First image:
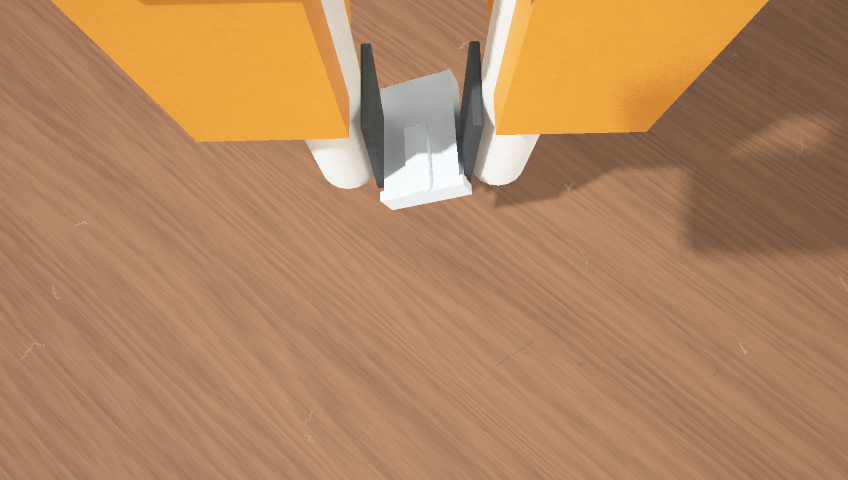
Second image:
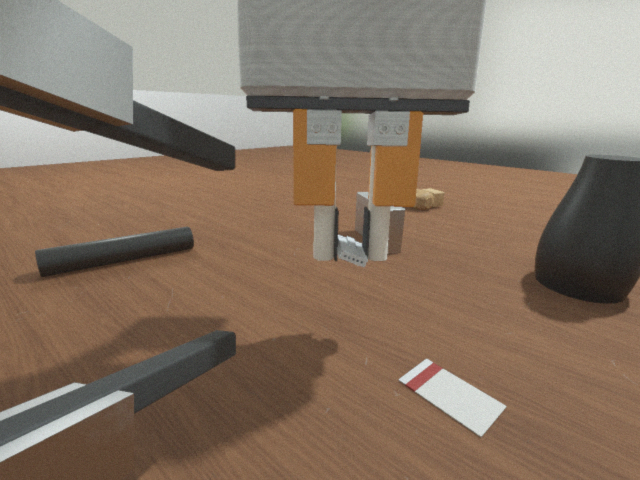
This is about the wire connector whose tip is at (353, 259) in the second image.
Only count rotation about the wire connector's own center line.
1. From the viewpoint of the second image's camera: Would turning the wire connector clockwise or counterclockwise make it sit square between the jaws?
counterclockwise

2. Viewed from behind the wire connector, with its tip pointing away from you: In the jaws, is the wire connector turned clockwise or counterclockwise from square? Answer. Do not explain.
counterclockwise

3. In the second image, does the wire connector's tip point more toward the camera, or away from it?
toward
